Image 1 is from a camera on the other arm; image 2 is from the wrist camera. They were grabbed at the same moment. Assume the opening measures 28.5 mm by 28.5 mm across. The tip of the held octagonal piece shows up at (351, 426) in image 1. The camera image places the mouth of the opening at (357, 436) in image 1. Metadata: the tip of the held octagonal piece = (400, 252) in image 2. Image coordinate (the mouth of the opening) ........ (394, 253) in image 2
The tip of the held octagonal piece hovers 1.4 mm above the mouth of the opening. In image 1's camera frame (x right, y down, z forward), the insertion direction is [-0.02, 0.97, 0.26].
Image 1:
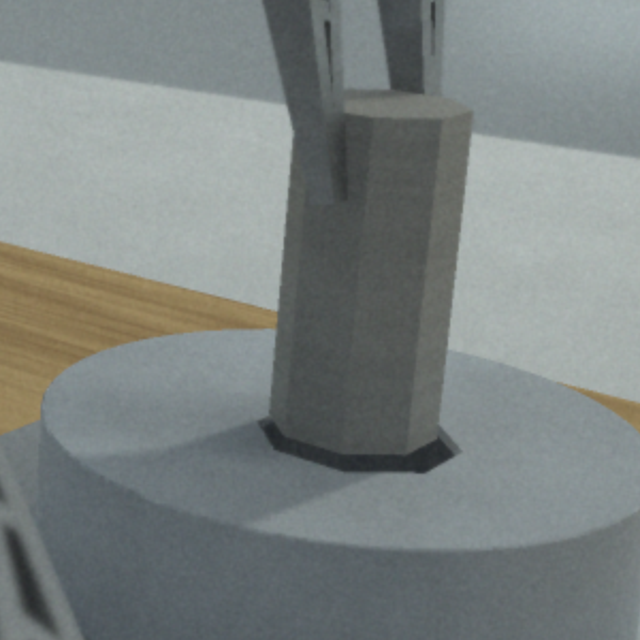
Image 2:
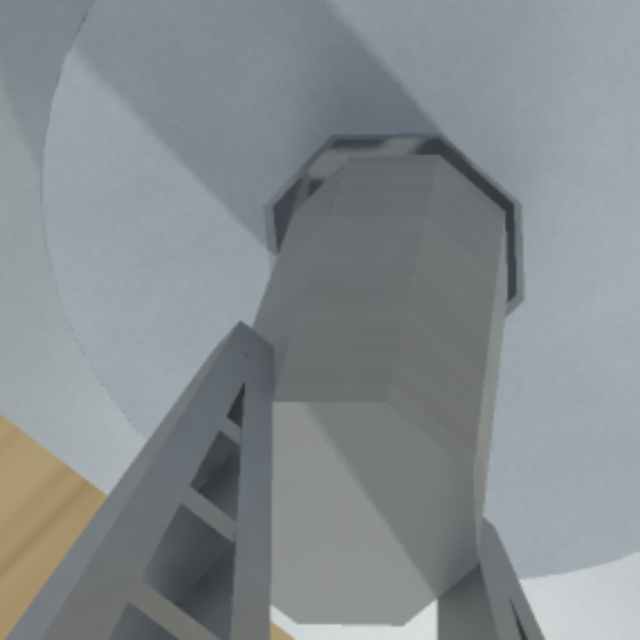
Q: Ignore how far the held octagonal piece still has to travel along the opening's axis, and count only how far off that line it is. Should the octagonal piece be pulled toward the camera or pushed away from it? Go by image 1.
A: pulled
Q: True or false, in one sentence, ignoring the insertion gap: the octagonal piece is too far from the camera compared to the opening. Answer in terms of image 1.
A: True, it is too far from the camera.
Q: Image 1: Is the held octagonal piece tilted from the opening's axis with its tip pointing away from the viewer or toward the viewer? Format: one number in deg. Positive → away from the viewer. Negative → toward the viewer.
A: -1
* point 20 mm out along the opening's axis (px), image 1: (368, 319)
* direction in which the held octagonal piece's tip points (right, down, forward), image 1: [-0.02, 0.97, 0.25]
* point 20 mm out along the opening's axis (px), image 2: (373, 336)
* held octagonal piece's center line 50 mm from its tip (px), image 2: (344, 495)
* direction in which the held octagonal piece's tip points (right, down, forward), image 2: [0.13, -0.50, 0.86]
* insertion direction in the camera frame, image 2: [0.13, -0.49, 0.86]
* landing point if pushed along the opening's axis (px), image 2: (401, 247)
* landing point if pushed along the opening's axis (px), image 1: (350, 434)
